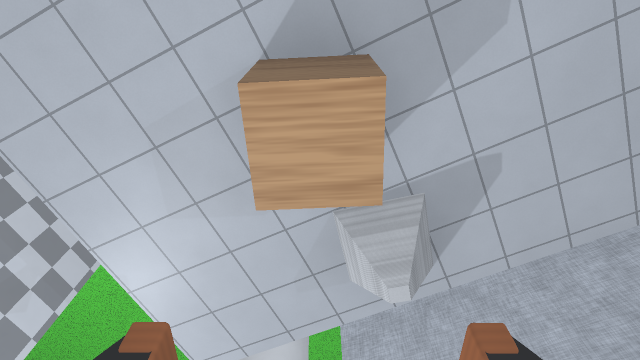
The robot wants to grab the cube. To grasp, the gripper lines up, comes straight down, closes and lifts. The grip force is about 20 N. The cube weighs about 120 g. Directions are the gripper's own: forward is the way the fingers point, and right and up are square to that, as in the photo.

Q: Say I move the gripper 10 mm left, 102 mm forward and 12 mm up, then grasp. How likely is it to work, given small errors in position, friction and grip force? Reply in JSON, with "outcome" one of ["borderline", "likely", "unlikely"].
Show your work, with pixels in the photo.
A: Open fingertips: [225, 138] and [368, 138]
Their height above the table: 42 mm
Way in: a finger hits the cube at [384, 137].
Answer: {"outcome": "unlikely"}
